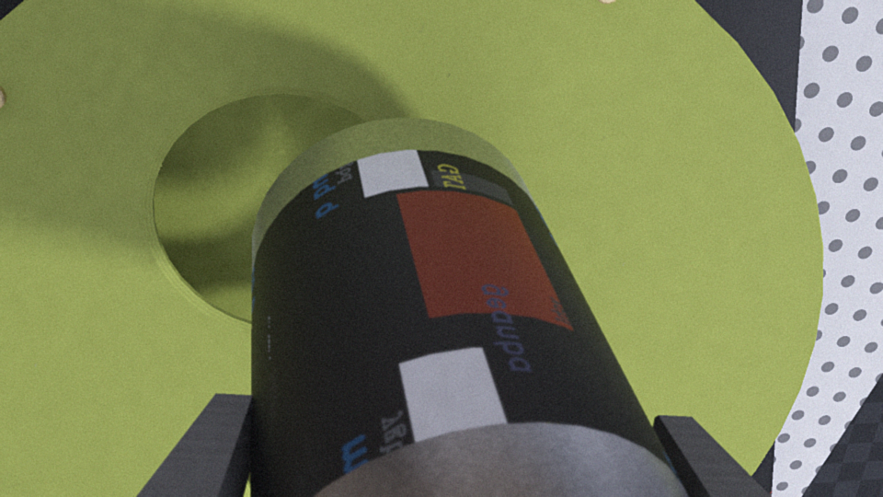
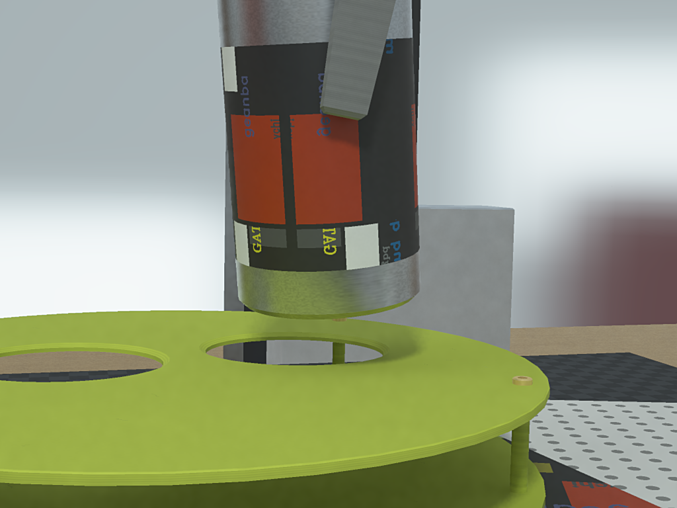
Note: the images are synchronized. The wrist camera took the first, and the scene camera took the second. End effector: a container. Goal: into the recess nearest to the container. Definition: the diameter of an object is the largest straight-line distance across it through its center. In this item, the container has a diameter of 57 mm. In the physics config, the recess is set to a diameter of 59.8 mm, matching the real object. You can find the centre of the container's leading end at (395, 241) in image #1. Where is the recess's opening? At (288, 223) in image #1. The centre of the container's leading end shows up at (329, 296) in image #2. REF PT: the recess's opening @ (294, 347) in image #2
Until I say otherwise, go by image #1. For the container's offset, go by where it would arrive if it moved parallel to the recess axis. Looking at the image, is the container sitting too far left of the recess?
No
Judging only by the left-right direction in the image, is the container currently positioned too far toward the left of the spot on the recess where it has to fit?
No
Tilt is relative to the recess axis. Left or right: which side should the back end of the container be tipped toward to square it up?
Left
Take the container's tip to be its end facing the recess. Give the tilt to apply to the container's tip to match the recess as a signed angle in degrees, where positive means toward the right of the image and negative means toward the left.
+6.5°
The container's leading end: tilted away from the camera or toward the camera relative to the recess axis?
toward
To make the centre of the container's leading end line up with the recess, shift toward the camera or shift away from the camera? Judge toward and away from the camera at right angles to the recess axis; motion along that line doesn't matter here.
away
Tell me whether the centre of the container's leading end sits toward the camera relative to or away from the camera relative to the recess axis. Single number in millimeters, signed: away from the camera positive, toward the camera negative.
-8
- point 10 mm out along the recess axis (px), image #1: (284, 244)
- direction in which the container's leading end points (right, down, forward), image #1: [-0.18, -0.56, 0.81]
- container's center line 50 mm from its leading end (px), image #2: (321, 136)
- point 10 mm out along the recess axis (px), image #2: (295, 317)
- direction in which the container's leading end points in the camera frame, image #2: [0.05, 0.98, 0.21]
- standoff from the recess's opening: 20 mm
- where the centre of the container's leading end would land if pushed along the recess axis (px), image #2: (328, 359)
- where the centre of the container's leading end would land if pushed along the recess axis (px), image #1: (392, 198)
